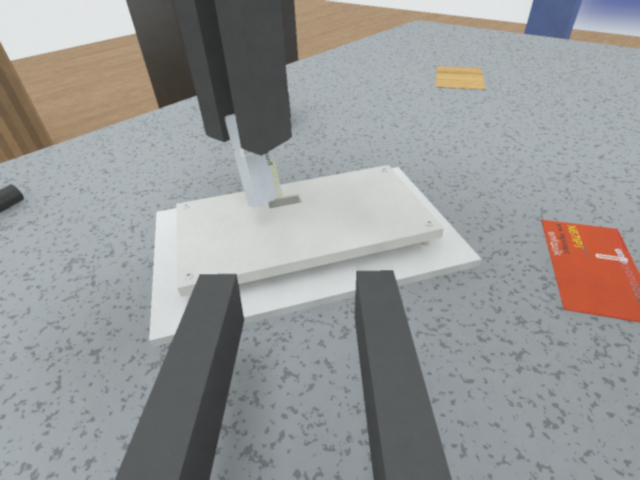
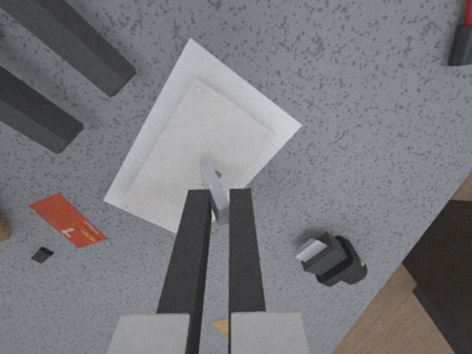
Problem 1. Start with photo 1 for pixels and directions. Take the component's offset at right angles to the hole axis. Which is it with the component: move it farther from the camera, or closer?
Move it farther from the camera, 14.4 mm.
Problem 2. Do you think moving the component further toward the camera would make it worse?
Yes
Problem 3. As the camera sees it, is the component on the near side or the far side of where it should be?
the near side
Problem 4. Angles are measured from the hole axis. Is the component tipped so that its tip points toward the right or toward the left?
Its tip points toward the right.
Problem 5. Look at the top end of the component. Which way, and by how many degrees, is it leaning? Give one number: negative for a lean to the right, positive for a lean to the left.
+6°
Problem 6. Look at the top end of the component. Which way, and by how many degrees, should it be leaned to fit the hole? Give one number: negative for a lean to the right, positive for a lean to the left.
-6°
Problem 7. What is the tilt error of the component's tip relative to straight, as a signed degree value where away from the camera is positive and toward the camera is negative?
-21°
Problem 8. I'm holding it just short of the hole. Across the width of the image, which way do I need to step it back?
To the right.
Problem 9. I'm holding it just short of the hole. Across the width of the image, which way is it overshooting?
To the left.
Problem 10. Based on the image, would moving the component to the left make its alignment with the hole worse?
Yes
